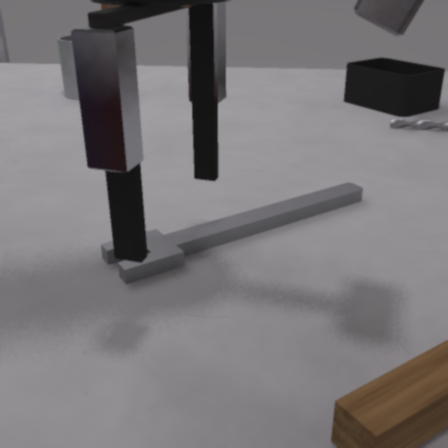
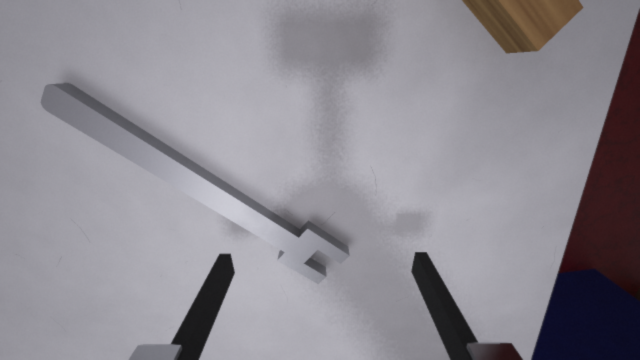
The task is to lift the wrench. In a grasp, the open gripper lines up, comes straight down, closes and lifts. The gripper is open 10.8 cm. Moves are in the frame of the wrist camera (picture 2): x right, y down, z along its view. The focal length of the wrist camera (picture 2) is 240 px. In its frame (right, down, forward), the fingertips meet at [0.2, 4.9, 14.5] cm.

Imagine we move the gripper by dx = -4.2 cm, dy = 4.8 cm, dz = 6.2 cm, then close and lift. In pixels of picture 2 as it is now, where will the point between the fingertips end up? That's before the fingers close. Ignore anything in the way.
[272, 293]

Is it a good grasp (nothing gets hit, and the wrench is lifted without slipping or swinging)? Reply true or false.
false

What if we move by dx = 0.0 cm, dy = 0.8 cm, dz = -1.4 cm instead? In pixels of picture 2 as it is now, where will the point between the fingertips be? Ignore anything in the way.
[323, 284]

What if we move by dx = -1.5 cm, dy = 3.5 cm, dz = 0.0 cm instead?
[297, 319]

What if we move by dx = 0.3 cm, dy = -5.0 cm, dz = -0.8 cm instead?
[328, 178]

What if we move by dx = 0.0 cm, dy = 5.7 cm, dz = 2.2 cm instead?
[322, 333]
